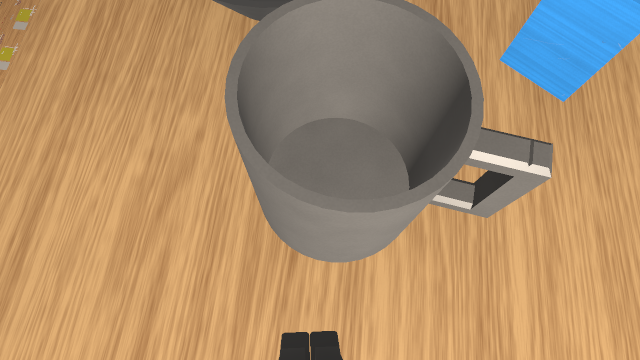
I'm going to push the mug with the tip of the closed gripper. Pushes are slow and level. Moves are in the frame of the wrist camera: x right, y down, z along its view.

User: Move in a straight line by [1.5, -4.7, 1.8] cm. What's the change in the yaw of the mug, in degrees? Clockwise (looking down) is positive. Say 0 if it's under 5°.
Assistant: 0

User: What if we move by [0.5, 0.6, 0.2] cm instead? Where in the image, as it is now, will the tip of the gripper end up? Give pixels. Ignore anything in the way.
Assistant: [325, 359]

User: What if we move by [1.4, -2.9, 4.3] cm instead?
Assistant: [345, 230]

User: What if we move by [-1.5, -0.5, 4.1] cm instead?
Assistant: [276, 290]
